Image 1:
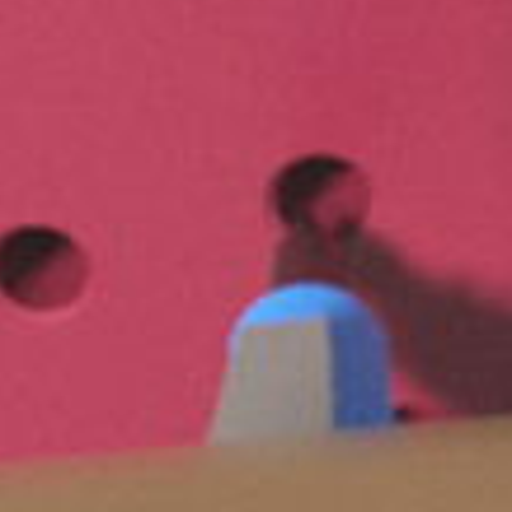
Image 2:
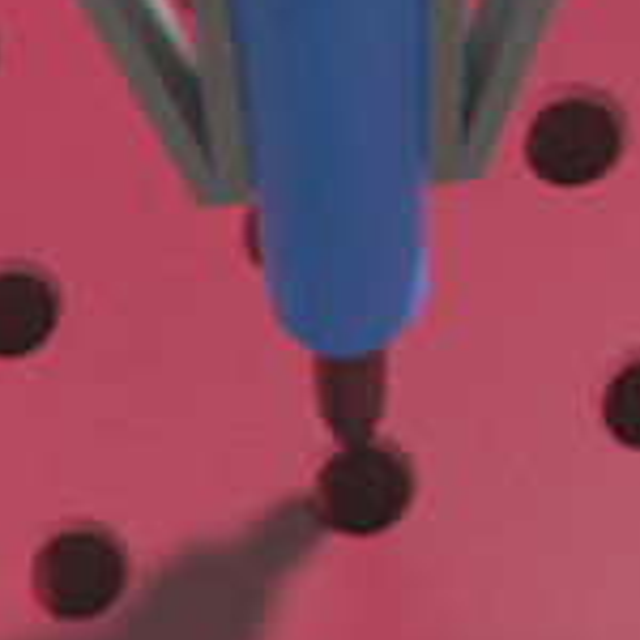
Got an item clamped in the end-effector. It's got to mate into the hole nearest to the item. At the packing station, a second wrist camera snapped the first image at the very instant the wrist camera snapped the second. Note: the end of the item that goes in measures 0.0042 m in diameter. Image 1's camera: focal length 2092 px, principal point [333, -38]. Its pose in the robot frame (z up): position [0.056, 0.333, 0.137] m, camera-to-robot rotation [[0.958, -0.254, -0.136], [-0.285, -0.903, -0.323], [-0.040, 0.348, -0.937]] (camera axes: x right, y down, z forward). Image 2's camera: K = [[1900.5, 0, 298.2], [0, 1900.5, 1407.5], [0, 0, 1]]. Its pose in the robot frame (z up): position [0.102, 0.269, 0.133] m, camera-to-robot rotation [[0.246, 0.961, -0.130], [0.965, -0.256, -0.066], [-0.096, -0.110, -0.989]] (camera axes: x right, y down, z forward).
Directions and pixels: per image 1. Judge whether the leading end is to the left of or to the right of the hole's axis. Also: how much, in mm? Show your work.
Leading end at [305, 216], hole at [322, 204]
Gap along the axis ≈ 1.2 mm
Pushed straight in, it lands at [306, 207]
Its miss has a component of 15.3 px to the left
Scale that way ≈ 16.64 px/mm
Offset = 15.3 / 16.64 = 0.9 mm
So: left, 0.9 mm
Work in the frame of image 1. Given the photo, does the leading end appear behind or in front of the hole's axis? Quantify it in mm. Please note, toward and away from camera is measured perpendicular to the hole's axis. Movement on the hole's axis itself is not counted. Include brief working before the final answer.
Image 1: leading end at [305, 216], hole at [322, 204]
Image 2: leading end at [355, 458], hole at [359, 485]
Let g be the gap along the axis, d the offset away from image 1's camera, and s the offset to the right in image 1
s ≈ -0.9 mm
In image 1 it looks 0.8 mm out along the axis: 0.46 g + 0.89 d + 0.01 s = 0.8
In image 2 it looks -0.1 mm across the axis (right is positive): -0.97 d - 0.23 s = -0.1
Solving: g = 1.1 mm, d = 0.3 mm
So: behind, 0.3 mm
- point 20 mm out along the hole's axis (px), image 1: [304, 381]
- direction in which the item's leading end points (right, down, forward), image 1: [-0.02, -0.31, 0.95]
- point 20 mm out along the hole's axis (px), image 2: [334, 251]
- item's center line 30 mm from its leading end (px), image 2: [333, 91]
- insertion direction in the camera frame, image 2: [0.10, 0.11, 0.99]
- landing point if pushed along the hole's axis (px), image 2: [357, 470]
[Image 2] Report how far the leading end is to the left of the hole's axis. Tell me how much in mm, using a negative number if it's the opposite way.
0.1
